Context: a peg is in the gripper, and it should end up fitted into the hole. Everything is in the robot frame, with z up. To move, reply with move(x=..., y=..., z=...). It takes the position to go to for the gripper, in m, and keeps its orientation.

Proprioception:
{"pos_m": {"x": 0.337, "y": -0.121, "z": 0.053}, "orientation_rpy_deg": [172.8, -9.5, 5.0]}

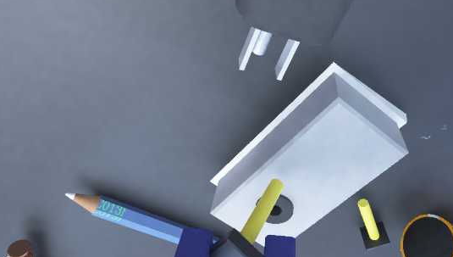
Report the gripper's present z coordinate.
0.053
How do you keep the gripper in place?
move(x=0.337, y=-0.121, z=0.053)
